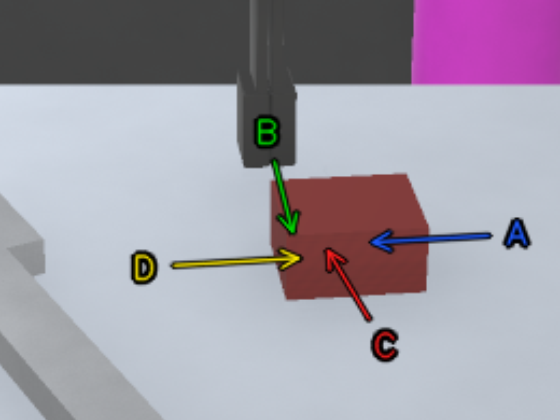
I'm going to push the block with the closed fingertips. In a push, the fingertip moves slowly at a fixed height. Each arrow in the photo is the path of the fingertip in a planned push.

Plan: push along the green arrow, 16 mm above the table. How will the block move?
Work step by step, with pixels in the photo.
The push goes from (274, 161) to (292, 231).
In the photo, it goes mostly down.
The center of mass is at (347, 235). Projected to the push's height, it's at (347, 226).
The push's line passes left of the center of mass.
Pushing down, left of the center of mass, turns it counterclockwise.
Answer: It slides, and turns counterclockwise by about 40° (seen from above).
